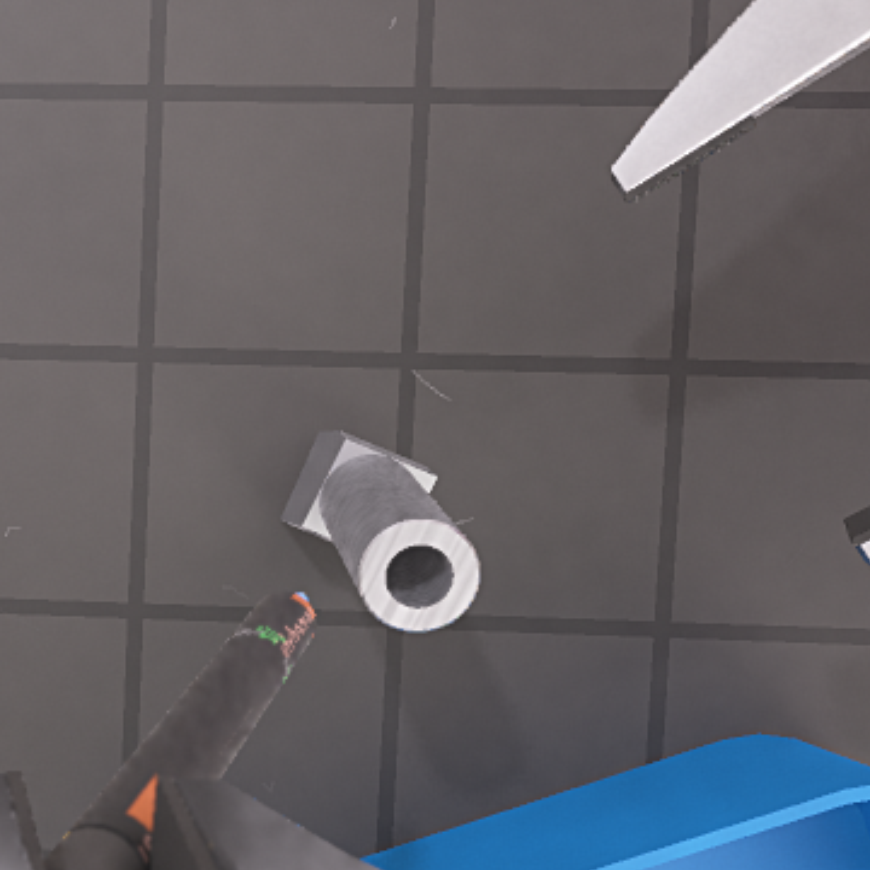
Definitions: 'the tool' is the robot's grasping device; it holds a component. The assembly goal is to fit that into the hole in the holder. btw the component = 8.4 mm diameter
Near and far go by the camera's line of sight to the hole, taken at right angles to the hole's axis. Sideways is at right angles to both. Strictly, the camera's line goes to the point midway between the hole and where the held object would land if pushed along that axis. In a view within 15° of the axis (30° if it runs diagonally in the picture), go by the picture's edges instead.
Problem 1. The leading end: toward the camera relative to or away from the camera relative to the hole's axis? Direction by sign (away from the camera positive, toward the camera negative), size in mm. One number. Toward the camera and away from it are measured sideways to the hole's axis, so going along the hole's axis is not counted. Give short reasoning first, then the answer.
Leading end at (303, 595), hole at (419, 576)
Gap along the axis ≈ 18.9 mm
Pushed straight in, it lands at (290, 561)
Its miss has a component of 69.5 px toward the camera
Scale that way ≈ 6.32 px/mm
Offset = 69.5 / 6.32 = 11.0 mm
=> -11.0
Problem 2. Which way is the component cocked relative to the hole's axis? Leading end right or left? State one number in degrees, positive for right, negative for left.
+14
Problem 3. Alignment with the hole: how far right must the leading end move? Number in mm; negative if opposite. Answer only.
+15.8
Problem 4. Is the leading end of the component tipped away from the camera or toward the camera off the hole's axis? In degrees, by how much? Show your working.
Leading end at (303, 595)
50 mm back along its center line: (223, 703)
If it were straight, that would be at (351, 720)
The difference has a component of 62.5 px toward the camera
At about 8.56 px/mm, that's 62.5 / 8.56 = 7.3 mm
Its rear end leans asin(7.3 / 50) = 8° that way, so its leading end points away from the camera
=> Away, 8°
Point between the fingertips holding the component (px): (81, 865)
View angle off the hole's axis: 18°
